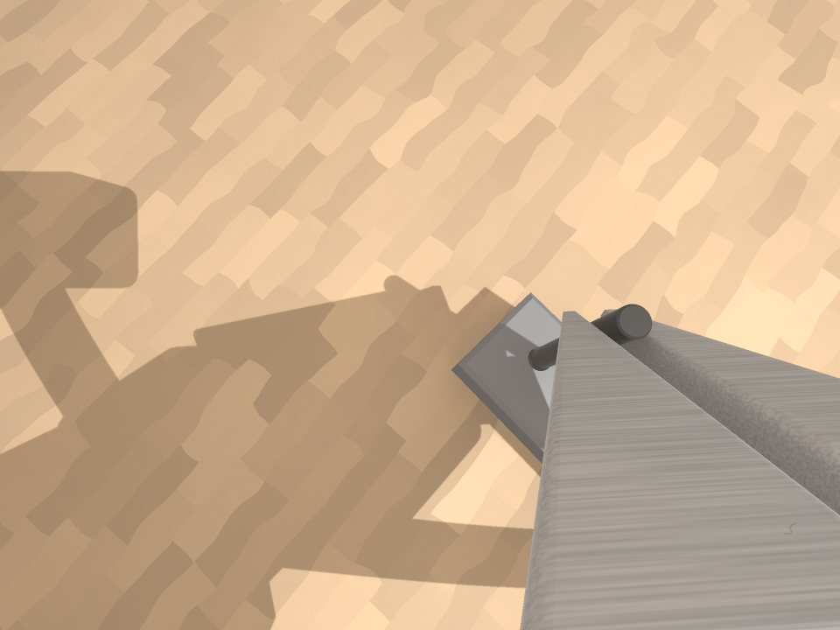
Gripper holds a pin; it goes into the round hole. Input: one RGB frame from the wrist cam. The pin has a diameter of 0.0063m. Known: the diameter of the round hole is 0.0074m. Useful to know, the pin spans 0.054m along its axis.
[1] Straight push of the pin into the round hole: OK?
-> Yes. It's lined up and straight, so push it straight in.
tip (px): (542, 357)
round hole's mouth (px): (540, 358)
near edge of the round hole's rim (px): (528, 362)
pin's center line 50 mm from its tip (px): (624, 325)
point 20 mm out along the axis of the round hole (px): (563, 350)
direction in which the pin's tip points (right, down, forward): [-0.03, 0.21, 0.98]
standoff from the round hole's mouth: 3.7 mm
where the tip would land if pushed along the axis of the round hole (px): (539, 358)
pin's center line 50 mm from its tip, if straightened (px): (624, 326)
